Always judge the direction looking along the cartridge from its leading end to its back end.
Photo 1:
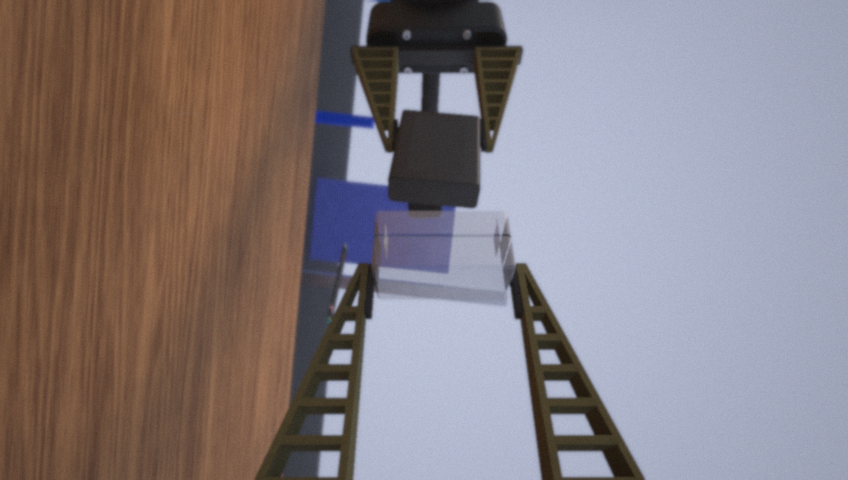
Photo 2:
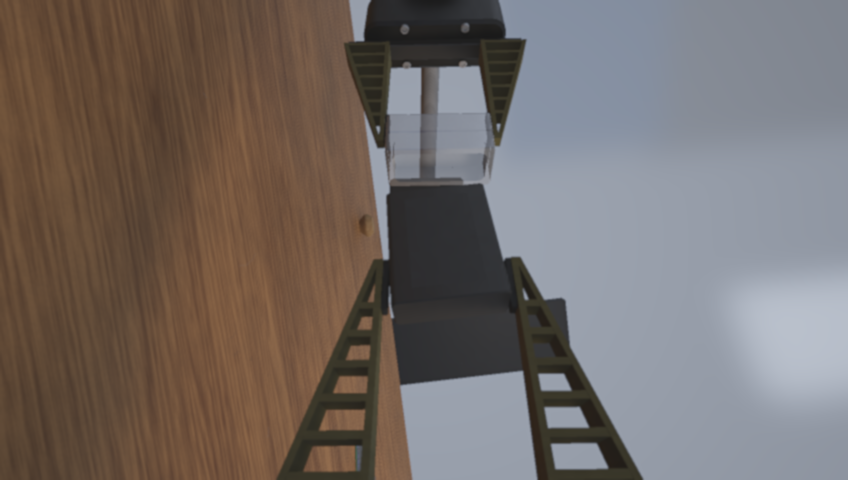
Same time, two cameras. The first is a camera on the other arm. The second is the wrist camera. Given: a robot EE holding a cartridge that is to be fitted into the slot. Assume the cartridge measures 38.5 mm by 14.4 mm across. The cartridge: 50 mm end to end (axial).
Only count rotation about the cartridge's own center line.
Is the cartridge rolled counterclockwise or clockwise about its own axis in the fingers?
clockwise

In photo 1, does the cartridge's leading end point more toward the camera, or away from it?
toward

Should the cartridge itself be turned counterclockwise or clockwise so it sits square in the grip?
counterclockwise
